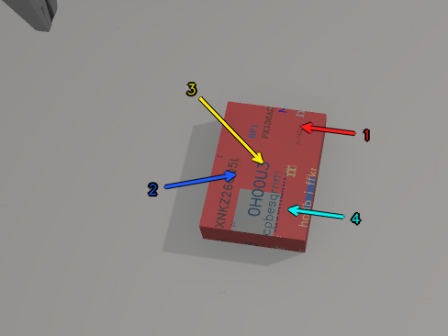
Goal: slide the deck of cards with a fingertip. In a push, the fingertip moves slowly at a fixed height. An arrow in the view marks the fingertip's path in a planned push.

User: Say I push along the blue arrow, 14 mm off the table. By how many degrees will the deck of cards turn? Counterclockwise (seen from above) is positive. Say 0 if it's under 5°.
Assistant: 0
